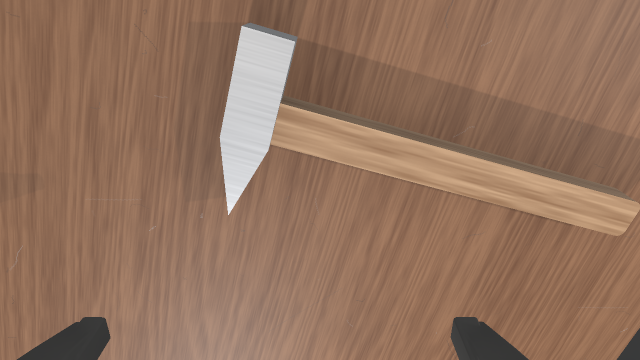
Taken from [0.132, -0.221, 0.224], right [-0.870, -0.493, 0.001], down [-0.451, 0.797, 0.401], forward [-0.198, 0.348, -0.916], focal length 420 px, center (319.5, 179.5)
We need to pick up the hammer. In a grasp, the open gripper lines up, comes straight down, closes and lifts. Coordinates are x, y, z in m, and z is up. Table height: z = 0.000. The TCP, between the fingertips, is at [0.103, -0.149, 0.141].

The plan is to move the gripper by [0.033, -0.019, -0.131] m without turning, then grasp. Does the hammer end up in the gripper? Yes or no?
Yes

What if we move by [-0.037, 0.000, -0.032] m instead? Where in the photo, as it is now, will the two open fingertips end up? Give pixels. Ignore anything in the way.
[257, 300] and [511, 300]

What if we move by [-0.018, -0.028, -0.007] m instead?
[224, 261] and [565, 261]
